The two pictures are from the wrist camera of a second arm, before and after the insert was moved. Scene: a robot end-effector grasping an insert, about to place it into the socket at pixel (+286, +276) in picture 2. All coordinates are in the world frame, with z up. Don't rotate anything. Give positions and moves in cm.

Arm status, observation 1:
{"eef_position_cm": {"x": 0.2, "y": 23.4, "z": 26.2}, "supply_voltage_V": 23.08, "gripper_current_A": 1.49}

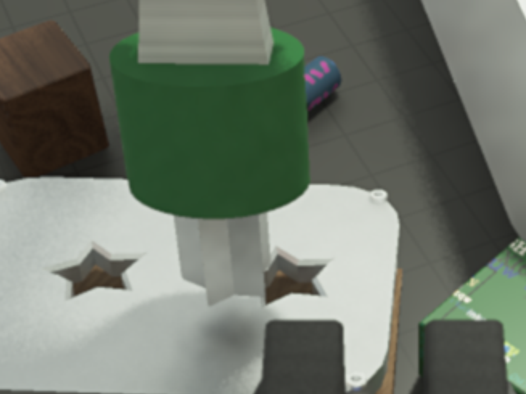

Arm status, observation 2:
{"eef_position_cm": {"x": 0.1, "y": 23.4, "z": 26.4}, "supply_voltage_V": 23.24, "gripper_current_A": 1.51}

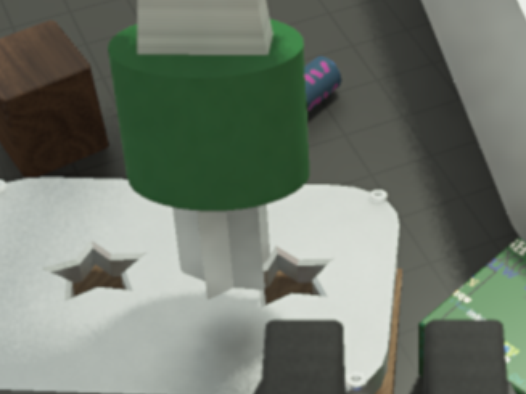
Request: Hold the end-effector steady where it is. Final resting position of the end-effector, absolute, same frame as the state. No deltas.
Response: {"x": 0.1, "y": 23.4, "z": 26.4}

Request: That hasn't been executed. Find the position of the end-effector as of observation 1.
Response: {"x": 0.2, "y": 23.4, "z": 26.2}
